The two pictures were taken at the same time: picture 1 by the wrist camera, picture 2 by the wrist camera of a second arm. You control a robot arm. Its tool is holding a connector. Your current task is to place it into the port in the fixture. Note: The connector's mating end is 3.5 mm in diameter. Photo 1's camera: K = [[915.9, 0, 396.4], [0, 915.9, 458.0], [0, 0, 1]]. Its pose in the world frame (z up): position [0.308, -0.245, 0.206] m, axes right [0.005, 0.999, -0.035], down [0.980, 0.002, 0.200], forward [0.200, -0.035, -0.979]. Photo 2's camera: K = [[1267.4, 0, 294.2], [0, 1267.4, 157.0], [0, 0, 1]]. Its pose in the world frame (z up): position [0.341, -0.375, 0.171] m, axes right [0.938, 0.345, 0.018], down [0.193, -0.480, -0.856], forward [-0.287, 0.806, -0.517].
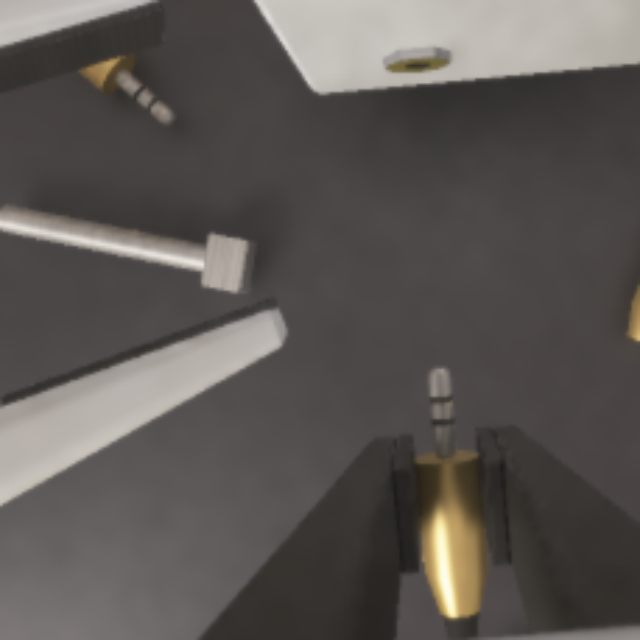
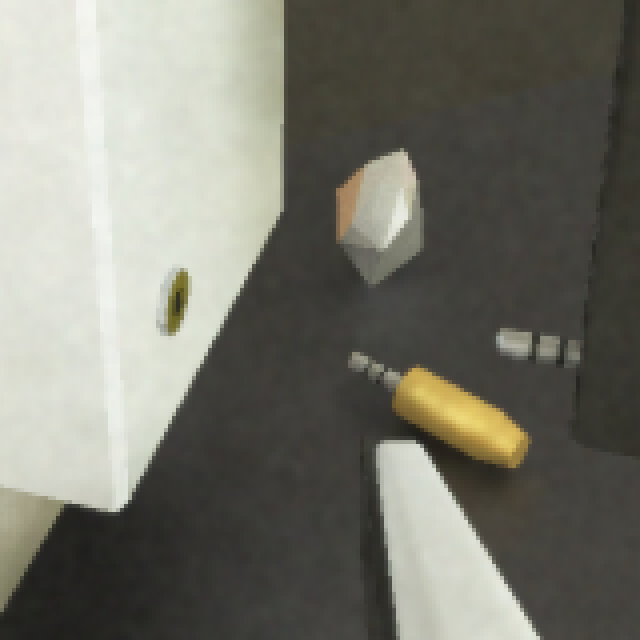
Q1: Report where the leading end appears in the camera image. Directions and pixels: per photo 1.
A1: [438, 368]

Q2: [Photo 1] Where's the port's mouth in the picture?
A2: [417, 65]

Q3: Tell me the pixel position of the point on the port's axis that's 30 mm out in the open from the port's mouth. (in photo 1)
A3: [432, 271]

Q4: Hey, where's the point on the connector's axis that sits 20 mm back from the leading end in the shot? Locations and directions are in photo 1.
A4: [449, 494]

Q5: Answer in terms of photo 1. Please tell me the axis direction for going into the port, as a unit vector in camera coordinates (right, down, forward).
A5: [-0.08, -0.98, -0.20]

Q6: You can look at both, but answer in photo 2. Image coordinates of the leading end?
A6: [498, 341]

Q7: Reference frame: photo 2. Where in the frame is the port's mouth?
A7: [177, 302]

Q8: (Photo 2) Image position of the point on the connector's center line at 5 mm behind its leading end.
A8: [536, 347]

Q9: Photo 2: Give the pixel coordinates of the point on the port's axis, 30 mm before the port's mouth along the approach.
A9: [387, 342]

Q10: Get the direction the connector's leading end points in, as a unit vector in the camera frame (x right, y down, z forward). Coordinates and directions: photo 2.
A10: [-0.97, -0.15, 0.21]

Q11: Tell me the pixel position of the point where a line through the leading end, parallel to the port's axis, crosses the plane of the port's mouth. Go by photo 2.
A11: [176, 280]

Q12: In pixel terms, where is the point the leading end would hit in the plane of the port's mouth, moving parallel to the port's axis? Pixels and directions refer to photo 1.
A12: [415, 59]

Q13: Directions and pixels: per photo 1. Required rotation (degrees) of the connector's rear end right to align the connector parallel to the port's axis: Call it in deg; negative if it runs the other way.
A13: -1

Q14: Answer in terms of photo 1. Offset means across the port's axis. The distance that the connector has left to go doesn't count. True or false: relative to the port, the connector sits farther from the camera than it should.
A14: False

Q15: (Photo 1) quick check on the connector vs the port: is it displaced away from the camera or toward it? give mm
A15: toward the camera, 4.0 mm

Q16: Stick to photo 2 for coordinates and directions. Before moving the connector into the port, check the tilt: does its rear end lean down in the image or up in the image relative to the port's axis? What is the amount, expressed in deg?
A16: 1 degree up
